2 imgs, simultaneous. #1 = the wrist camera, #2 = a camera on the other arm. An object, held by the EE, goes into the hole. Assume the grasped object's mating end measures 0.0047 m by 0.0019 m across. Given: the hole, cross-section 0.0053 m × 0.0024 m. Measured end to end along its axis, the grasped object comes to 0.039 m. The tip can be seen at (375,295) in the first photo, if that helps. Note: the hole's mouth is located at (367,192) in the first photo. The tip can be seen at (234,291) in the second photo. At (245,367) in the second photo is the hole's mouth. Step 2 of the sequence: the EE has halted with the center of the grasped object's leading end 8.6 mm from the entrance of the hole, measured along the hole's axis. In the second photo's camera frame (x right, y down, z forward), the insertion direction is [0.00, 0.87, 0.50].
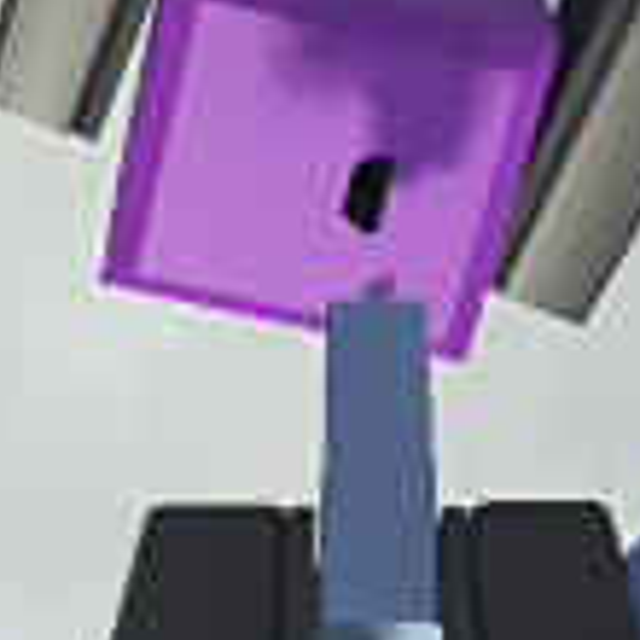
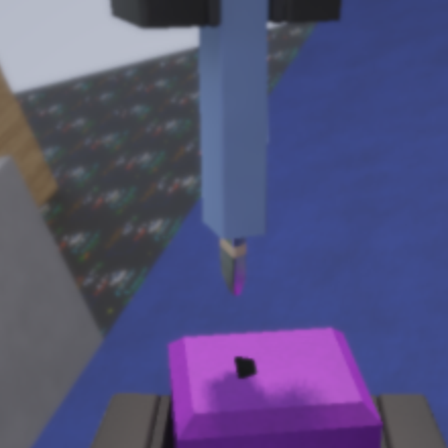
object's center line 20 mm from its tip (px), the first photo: (377,475)
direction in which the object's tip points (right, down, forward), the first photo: [0.01, -0.46, 0.89]
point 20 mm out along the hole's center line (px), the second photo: (244,207)
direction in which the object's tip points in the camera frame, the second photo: [-0.01, 0.90, 0.44]
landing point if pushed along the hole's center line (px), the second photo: (235,355)
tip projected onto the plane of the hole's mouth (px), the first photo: (371,239)

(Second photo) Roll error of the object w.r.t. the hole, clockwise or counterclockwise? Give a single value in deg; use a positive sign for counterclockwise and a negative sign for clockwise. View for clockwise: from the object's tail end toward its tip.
14

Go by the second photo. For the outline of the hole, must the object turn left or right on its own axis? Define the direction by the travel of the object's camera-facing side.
left

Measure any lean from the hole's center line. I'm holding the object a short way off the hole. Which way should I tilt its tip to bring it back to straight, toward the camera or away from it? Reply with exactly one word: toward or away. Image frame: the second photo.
away

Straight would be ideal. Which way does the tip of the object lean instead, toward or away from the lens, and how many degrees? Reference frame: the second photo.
Toward the lens, 4°

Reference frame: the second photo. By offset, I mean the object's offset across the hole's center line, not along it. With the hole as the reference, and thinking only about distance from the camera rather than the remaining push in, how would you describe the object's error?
Further from the camera than the target

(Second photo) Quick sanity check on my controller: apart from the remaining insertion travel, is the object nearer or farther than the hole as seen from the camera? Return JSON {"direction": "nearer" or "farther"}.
{"direction": "farther"}

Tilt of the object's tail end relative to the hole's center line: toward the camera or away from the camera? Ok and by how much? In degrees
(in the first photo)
3° away

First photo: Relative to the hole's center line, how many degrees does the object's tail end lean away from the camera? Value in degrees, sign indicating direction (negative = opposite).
3
